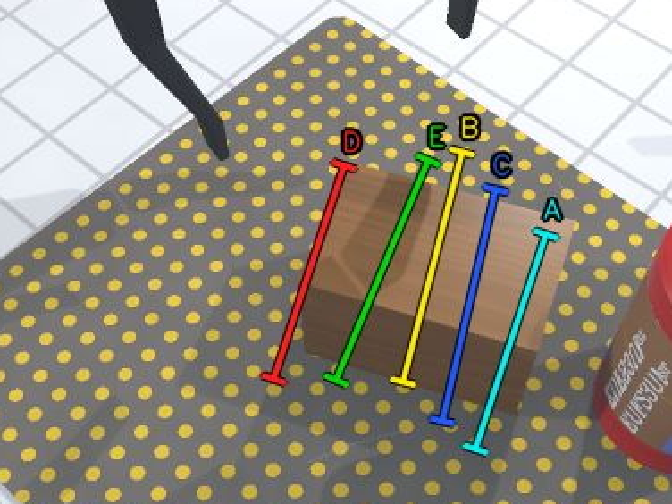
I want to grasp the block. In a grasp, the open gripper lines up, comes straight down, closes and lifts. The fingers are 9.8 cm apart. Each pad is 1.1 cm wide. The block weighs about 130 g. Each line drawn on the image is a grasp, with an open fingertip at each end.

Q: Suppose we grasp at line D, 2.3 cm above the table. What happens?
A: It slips out as the fingers close.
